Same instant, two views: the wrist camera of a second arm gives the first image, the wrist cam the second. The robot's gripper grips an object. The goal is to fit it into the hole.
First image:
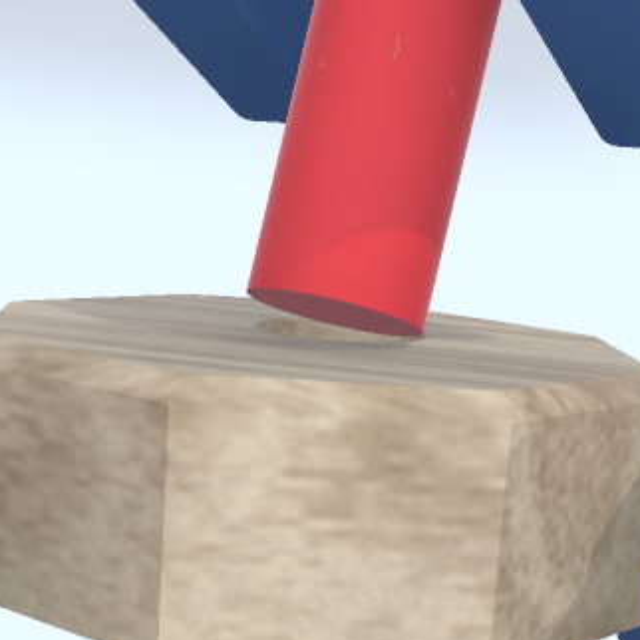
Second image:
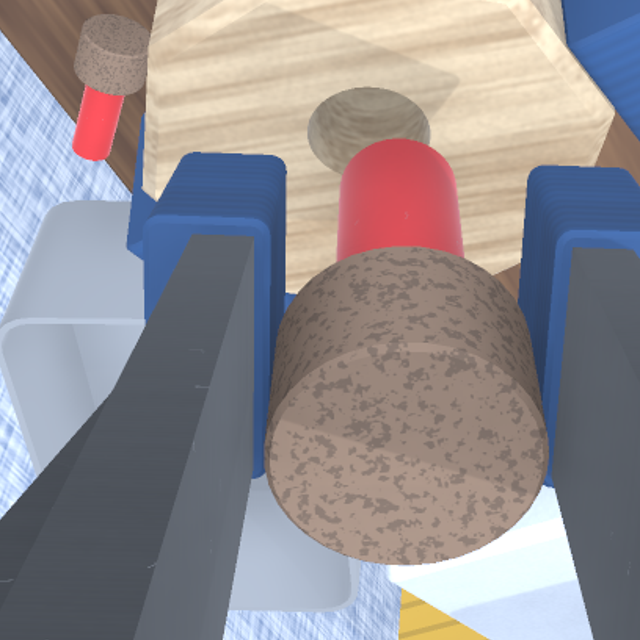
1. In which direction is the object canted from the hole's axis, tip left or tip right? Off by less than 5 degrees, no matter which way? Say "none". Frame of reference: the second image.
none
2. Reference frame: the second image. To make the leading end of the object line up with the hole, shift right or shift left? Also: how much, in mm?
left, 3 mm
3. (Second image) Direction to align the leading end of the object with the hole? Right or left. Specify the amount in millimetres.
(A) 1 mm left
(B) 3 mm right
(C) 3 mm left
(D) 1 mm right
C
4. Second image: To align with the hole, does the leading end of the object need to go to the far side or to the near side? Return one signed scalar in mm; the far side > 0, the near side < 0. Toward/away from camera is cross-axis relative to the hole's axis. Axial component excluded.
-6
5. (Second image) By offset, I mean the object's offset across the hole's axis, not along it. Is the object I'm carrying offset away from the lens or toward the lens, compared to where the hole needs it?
It's offset away from the lens.
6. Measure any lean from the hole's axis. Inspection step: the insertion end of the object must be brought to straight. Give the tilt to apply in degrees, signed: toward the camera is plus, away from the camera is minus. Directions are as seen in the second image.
17°
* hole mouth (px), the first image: (340, 330)
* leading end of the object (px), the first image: (334, 313)
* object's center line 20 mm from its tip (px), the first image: (401, 30)
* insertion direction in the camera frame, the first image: [-0.07, 0.97, 0.25]
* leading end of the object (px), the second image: (398, 191)
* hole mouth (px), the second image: (368, 135)
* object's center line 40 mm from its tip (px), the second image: (405, 416)
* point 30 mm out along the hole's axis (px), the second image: (362, 359)
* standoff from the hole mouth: 2 mm
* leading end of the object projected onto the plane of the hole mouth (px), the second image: (398, 179)
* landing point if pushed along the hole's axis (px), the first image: (332, 341)
